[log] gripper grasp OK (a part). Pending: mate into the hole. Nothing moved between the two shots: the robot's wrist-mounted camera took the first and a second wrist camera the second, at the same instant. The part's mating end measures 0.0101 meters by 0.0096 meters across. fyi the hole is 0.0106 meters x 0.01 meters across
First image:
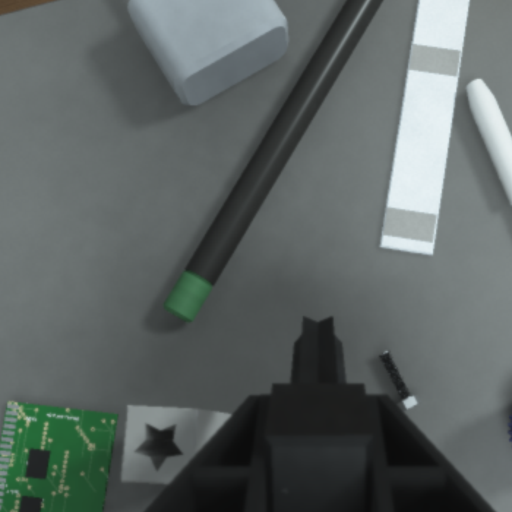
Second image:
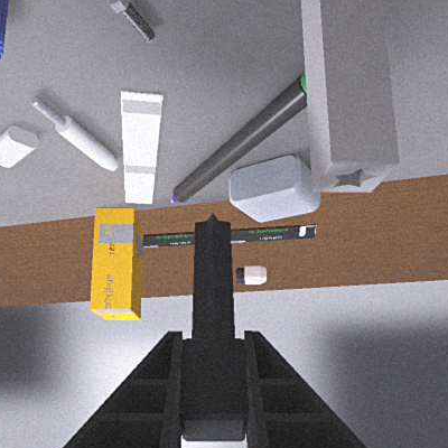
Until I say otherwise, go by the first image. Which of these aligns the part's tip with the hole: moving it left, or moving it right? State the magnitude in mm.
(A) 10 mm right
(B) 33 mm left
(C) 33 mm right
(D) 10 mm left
B

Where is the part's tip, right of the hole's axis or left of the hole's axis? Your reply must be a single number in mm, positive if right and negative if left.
33

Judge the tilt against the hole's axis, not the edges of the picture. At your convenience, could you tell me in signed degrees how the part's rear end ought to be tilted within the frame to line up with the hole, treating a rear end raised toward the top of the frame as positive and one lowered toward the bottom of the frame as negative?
+26°

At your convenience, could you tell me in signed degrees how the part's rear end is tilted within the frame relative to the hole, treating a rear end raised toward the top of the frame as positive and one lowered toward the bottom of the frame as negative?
-26°

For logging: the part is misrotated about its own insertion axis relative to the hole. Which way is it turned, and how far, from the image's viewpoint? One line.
counterclockwise 3 degrees

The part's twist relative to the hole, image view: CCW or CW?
CCW

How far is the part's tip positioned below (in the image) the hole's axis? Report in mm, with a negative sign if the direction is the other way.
-23
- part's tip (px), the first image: (318,334)
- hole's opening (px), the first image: (159,444)
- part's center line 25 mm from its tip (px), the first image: (318,381)
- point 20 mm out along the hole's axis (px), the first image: (133,447)
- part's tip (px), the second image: (212,226)
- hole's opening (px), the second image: (353,179)
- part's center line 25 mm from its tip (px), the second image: (213,295)
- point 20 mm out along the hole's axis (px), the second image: (359,260)
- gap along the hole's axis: 3 mm
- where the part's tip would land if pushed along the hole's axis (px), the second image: (212,215)
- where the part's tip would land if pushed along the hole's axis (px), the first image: (318,337)

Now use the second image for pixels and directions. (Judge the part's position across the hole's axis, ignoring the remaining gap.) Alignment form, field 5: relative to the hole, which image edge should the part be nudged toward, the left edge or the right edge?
Right edge

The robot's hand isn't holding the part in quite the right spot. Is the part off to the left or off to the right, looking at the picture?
It's off to the left.
